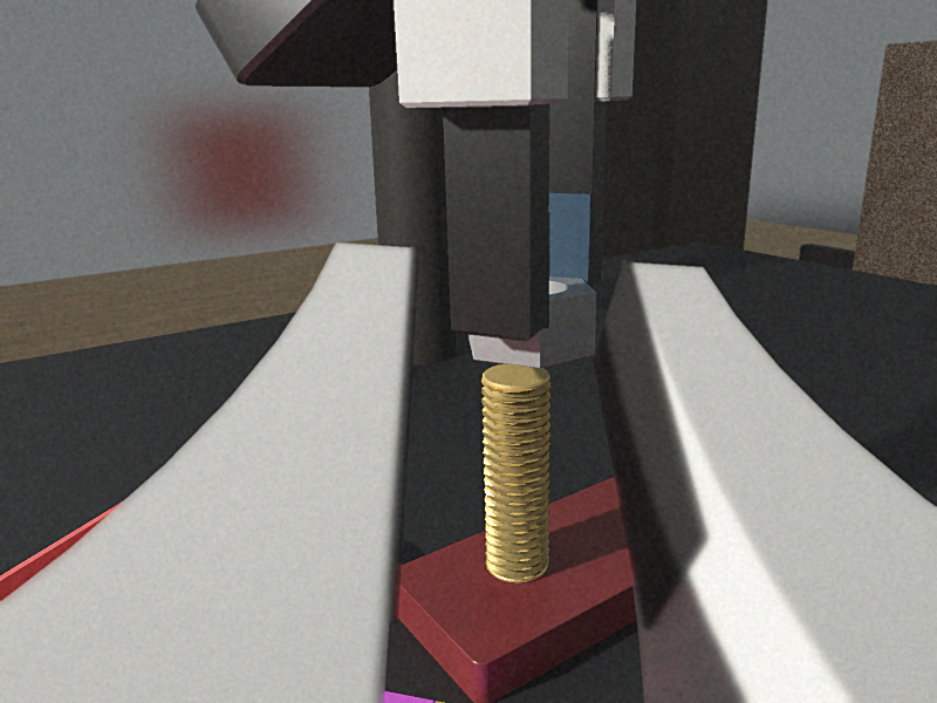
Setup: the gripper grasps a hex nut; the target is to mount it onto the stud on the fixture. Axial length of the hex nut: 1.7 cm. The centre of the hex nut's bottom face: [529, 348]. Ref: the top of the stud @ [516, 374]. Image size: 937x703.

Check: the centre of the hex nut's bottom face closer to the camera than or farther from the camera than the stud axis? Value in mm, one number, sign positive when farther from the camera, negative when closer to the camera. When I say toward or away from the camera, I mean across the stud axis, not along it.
-3.7

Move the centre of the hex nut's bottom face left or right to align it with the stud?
left

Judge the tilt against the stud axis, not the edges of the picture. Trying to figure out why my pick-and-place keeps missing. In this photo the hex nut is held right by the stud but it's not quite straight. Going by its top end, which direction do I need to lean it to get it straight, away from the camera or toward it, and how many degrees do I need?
Toward the camera, 3°

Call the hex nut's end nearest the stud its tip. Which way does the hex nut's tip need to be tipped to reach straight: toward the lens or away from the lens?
Away from the lens, by 3°.

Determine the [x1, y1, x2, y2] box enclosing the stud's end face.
[484, 363, 547, 385]

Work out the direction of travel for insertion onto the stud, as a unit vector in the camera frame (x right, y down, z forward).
[0.03, 0.95, 0.32]

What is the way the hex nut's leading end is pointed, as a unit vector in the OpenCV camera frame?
[0.02, 0.96, 0.28]

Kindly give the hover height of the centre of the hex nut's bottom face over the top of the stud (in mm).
9.1 mm

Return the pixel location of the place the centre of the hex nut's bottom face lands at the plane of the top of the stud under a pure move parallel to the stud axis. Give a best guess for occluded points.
[529, 378]

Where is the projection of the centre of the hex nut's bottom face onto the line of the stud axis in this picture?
[515, 343]
